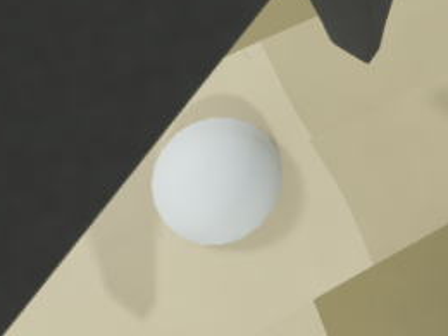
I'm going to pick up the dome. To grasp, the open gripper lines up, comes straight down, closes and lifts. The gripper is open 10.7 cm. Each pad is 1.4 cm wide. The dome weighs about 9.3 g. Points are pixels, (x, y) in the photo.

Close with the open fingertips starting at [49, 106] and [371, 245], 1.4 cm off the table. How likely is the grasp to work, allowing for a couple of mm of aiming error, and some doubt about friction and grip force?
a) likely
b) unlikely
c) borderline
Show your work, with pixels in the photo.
Way in: clear.
The fingers overlap it by 0.5 cm from their tips.
They meet a corner or a slope.
That's too steep for friction to hold.
Answer: b
